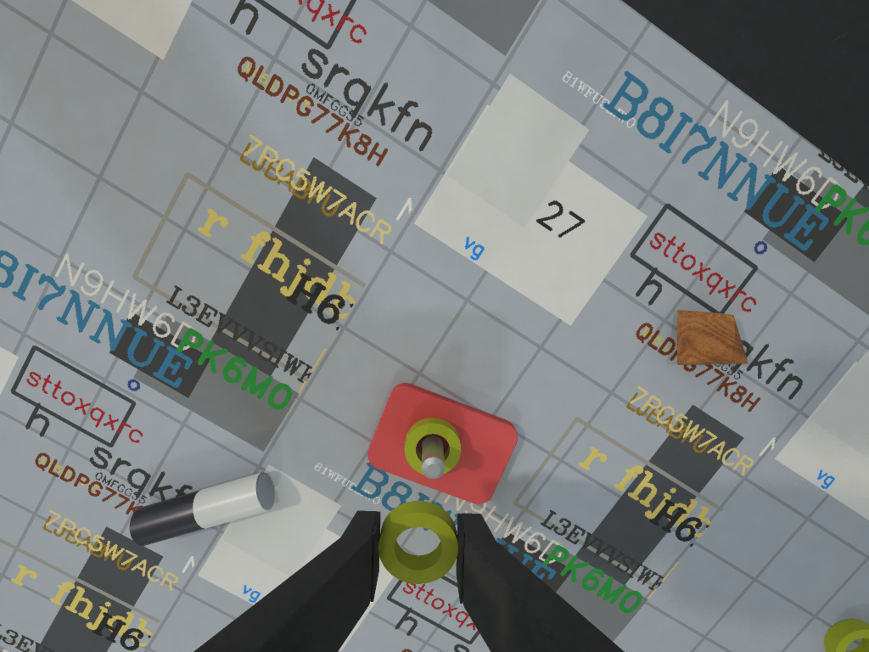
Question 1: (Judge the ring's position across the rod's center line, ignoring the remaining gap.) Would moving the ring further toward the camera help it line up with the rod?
Yes
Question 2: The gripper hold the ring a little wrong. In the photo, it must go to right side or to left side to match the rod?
Right side
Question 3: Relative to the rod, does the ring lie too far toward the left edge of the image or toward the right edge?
It lies too far toward the left edge.
